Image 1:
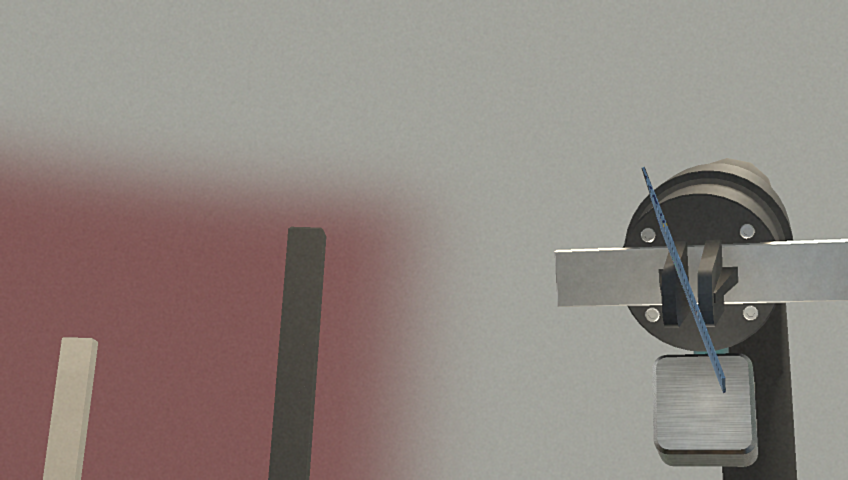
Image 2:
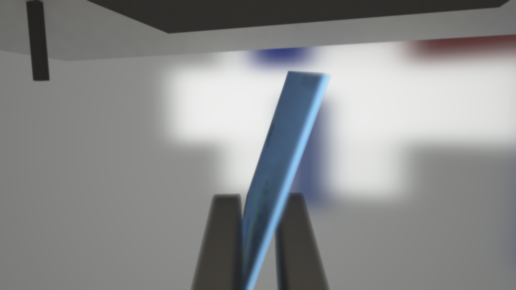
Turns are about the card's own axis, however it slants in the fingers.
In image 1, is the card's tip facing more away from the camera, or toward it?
Toward
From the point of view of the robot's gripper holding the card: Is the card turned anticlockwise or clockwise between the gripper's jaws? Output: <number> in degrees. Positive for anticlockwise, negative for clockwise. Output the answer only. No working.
-19
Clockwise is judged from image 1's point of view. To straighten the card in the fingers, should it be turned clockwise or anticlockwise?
Clockwise
